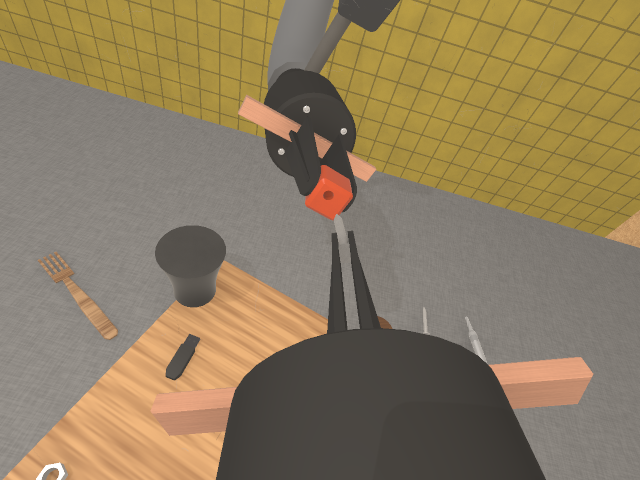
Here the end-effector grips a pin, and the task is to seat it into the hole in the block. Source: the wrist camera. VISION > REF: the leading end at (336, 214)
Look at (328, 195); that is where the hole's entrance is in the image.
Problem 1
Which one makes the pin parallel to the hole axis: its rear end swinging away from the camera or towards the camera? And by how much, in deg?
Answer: Away, 4°

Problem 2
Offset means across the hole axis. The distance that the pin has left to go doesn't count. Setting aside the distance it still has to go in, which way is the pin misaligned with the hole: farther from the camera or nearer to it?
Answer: Nearer

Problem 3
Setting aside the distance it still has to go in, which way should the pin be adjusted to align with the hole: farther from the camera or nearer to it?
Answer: Farther

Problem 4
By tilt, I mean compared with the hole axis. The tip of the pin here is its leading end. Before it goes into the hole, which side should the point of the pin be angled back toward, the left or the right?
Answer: It should be angled back toward the right.

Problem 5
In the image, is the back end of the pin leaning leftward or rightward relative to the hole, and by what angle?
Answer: Rightward, 3°

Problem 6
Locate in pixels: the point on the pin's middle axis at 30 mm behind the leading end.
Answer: (343, 243)

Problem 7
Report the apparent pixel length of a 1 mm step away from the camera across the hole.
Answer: 1.5

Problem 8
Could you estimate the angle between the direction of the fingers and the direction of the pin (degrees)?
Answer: 5°

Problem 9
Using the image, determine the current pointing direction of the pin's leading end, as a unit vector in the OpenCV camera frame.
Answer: [-0.05, -0.51, 0.86]

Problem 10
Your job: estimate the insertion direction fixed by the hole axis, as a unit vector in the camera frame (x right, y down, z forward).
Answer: [-0.01, -0.58, 0.82]

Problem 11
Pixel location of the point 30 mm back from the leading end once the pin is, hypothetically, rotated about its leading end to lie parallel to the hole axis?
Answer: (340, 248)

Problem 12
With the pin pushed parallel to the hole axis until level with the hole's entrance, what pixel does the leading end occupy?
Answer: (334, 193)

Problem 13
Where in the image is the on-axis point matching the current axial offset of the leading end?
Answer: (330, 216)

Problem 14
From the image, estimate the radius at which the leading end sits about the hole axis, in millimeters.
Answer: 3.8 mm
